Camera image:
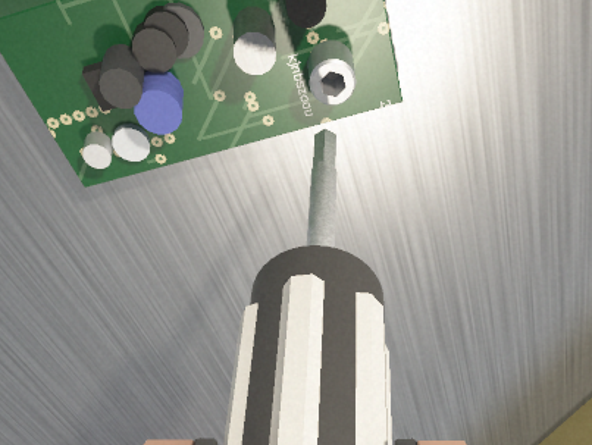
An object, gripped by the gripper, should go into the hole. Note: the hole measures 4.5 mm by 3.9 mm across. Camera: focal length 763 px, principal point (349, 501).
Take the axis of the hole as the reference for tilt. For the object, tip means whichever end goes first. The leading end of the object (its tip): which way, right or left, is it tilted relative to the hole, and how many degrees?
Right, 4°
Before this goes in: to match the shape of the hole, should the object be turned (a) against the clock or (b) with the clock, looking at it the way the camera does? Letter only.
a
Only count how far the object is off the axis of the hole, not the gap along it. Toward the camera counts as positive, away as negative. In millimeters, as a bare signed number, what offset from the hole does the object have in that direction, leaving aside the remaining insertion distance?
-7.4
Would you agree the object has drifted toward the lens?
No
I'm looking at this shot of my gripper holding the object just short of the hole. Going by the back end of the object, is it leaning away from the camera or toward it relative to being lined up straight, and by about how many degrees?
Toward the camera, 5°
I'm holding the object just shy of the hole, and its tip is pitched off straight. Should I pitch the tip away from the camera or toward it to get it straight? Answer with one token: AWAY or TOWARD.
TOWARD
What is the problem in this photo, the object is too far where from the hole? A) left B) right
A
